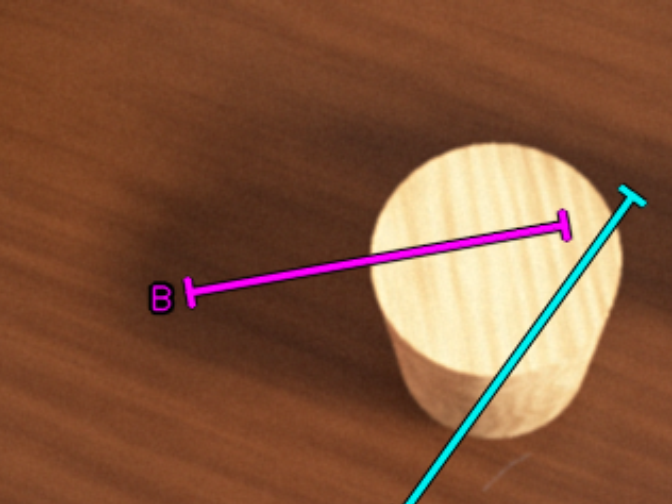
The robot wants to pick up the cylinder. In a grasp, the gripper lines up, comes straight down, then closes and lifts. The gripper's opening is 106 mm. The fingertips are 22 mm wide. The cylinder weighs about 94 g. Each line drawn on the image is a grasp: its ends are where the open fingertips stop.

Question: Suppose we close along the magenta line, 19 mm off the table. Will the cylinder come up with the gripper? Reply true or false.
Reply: false
